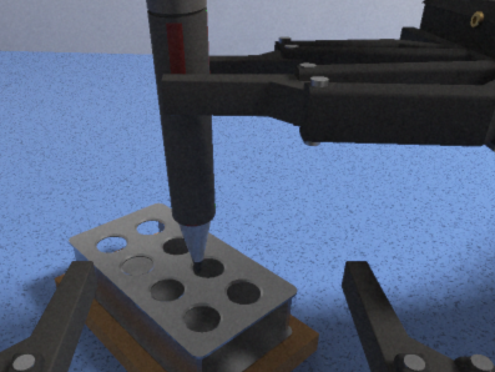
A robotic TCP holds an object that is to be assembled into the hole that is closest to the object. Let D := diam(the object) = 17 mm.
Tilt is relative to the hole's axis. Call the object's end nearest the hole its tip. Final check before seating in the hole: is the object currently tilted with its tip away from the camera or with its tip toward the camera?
It is tilted with its tip 8° away from the camera.
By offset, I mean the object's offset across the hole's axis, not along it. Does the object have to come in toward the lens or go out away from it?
out
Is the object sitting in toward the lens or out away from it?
in
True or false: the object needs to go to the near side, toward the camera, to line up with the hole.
False
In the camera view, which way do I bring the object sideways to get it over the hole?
To the right
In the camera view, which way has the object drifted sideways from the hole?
To the left
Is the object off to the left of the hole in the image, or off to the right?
It's off to the left.
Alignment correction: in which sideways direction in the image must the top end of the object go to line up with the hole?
Right
